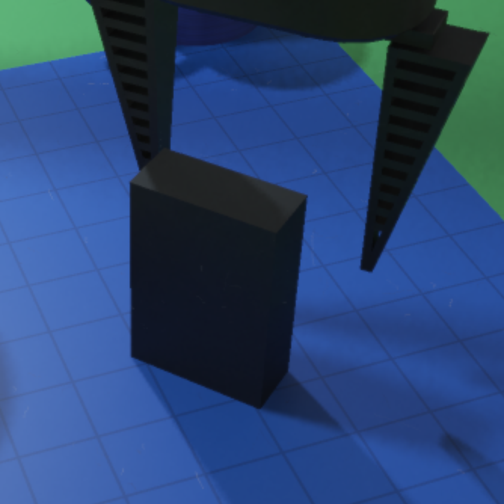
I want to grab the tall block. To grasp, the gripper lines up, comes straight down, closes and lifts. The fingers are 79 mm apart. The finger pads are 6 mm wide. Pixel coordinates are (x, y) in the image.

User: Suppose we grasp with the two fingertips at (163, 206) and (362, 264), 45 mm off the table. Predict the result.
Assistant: The fingers miss it, and close on air.
